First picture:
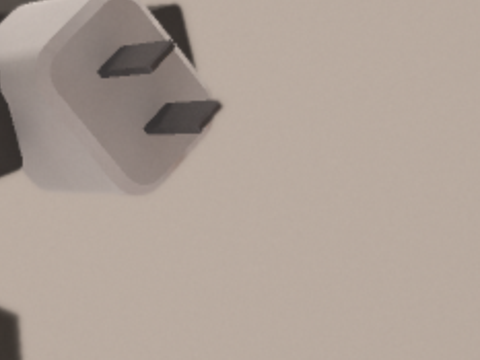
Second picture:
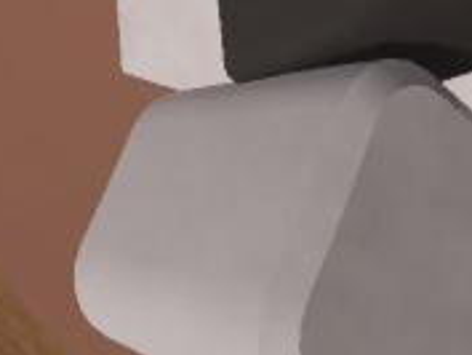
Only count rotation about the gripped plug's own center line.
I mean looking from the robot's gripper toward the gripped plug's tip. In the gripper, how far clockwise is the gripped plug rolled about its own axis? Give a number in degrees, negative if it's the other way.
25

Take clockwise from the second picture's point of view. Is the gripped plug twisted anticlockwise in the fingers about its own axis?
No

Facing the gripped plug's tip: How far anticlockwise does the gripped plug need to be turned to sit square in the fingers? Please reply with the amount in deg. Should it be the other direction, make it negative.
-25
